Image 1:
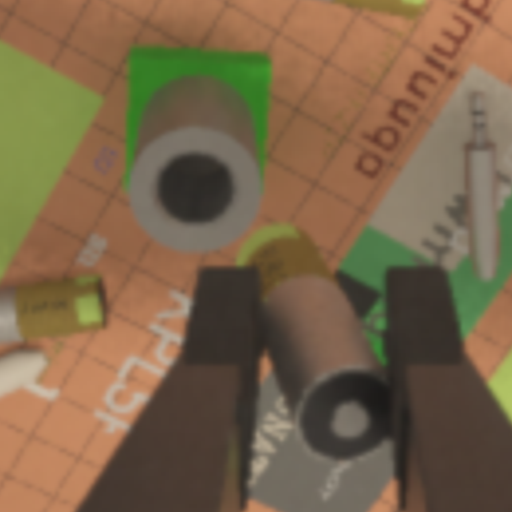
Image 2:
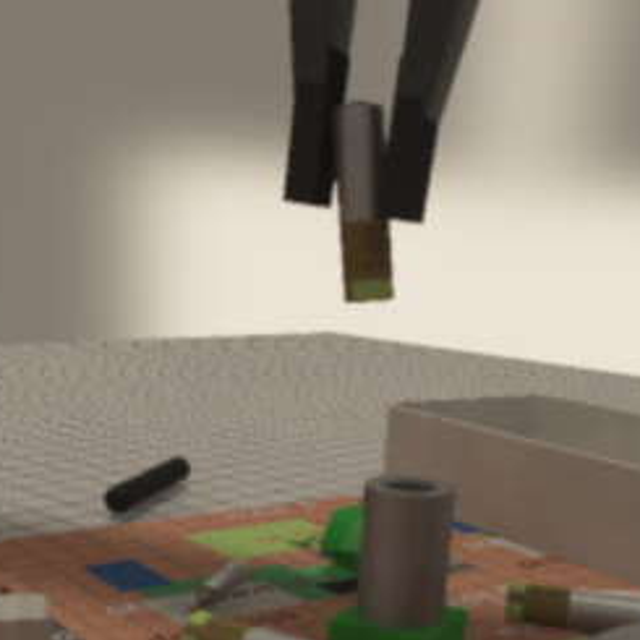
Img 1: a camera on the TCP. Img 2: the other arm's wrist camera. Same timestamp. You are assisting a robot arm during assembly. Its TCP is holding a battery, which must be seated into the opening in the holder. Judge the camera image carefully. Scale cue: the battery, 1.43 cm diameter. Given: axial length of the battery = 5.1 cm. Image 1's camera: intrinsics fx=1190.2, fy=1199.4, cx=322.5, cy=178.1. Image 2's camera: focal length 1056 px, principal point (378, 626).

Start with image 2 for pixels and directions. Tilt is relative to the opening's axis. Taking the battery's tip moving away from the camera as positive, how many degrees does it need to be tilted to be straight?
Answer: 2°

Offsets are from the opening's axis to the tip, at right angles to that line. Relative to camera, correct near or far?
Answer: Far

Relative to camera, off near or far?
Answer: Near

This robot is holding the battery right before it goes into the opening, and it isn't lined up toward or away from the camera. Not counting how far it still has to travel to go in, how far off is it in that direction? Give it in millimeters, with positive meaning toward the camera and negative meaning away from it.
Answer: +1.9 mm

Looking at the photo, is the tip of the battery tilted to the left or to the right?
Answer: To the right.

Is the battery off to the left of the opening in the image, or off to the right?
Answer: It's off to the left.

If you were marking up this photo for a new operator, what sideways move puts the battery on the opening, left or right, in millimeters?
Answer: Right, 15.7 mm

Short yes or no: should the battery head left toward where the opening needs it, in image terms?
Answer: No
